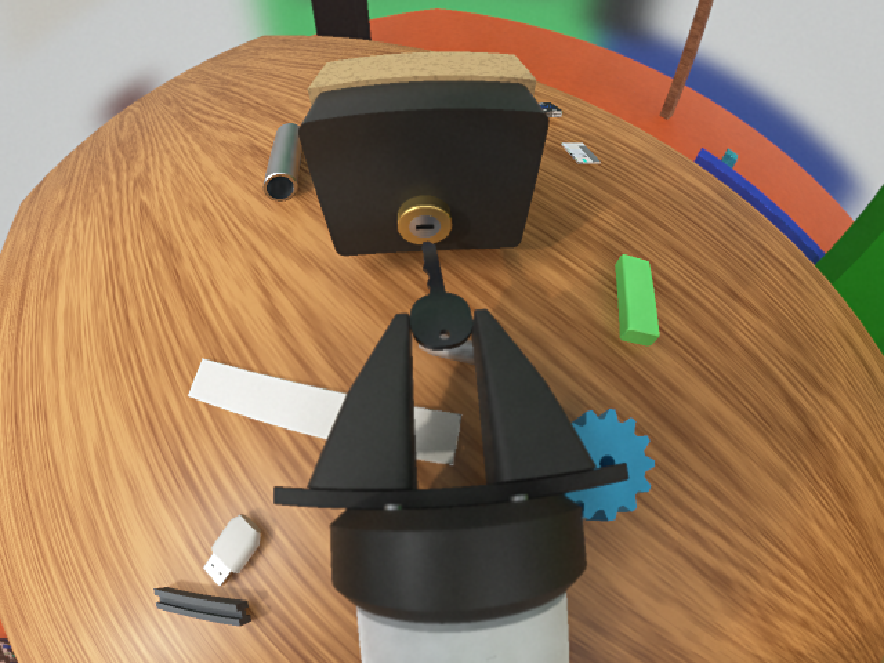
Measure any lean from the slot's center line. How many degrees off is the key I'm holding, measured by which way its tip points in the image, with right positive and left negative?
-6°
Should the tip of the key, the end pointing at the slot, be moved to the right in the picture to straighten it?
Yes
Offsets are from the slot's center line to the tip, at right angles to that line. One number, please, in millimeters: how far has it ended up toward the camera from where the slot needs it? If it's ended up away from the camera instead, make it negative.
-6.1 mm
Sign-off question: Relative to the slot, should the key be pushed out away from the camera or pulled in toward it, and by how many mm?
In toward the camera, 6.1 mm
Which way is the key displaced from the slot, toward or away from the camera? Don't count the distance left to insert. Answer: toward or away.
away
